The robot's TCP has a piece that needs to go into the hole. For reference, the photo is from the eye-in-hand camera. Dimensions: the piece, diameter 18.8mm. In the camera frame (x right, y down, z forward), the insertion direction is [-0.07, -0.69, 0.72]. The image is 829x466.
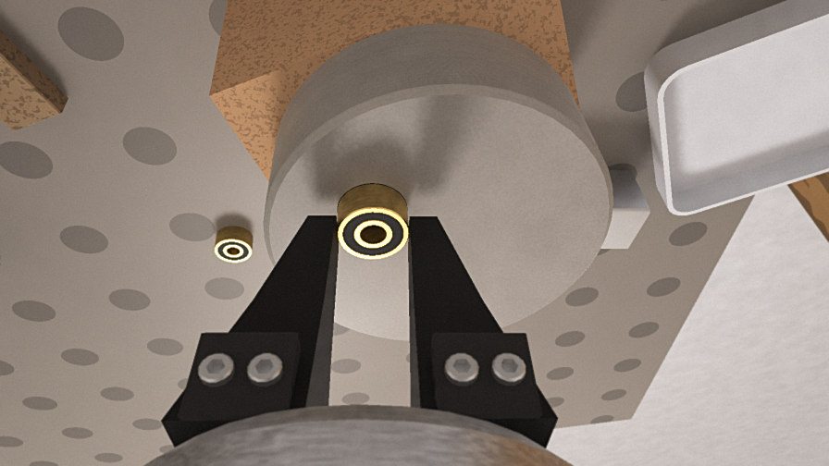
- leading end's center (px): x=372, y=210
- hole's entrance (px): x=372, y=210
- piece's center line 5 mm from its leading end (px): x=372, y=223
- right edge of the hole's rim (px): x=407, y=209
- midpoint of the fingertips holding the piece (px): x=373, y=230
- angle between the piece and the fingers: 2.6°
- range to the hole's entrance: 16.1 cm
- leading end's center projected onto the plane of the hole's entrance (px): x=372, y=210
